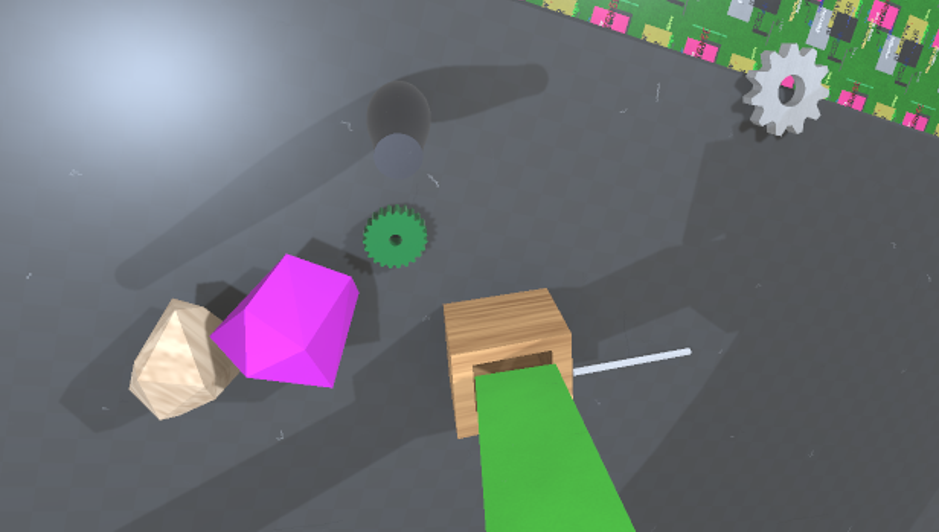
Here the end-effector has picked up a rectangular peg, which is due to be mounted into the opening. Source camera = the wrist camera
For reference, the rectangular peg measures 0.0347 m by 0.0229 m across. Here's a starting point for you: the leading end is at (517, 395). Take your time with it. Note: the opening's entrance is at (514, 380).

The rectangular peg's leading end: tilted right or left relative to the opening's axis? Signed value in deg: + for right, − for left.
1
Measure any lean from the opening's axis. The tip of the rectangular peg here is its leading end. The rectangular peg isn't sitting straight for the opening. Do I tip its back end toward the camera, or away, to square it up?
Away
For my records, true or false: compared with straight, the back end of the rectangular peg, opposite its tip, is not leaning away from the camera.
True
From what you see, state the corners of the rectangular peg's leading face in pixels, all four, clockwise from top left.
(477, 377), (553, 365), (556, 412), (481, 425)
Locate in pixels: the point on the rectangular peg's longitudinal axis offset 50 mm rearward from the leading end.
(532, 454)
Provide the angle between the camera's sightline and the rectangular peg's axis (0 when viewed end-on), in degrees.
23 degrees
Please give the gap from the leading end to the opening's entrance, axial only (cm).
0.83 cm
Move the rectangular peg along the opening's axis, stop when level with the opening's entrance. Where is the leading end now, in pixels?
(514, 383)
